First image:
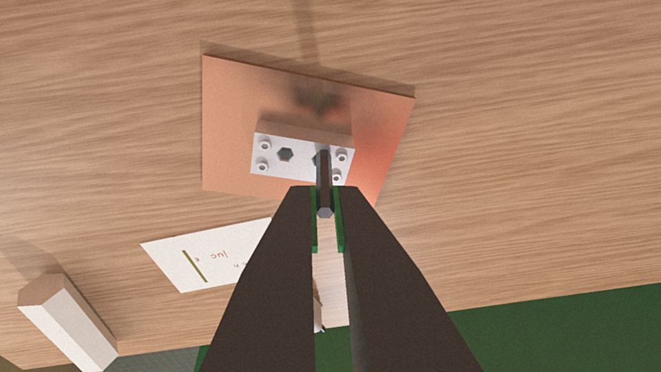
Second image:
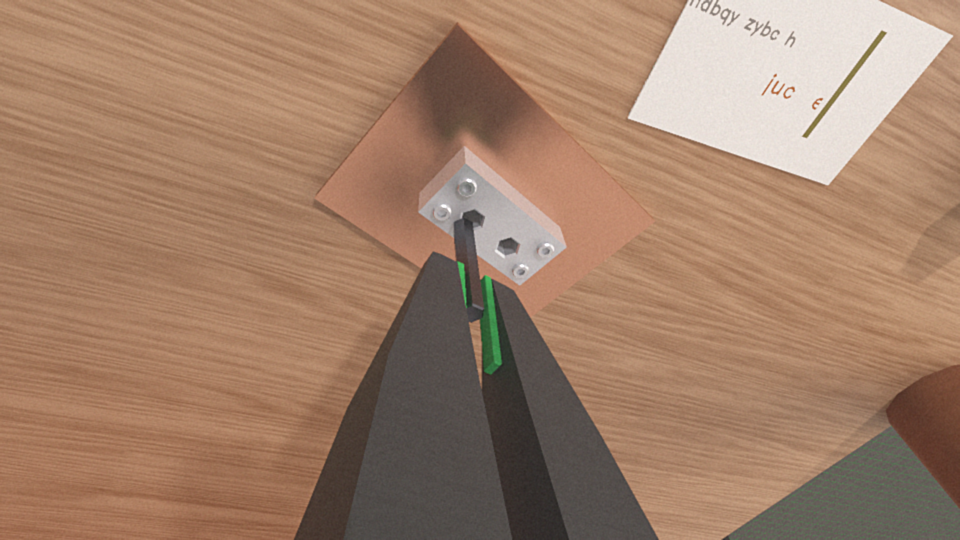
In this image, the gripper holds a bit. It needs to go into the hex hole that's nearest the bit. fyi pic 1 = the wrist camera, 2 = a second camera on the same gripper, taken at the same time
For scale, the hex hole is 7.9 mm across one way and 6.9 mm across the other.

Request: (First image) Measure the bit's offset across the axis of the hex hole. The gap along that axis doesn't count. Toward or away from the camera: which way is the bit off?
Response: Toward the camera

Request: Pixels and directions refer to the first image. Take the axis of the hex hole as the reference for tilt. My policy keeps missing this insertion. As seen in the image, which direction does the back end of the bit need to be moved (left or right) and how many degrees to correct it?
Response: Right, 2 degrees

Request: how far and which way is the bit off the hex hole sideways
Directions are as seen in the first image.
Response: 2 mm right

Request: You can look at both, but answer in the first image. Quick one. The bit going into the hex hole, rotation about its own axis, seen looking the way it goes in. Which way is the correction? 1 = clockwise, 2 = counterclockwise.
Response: 1
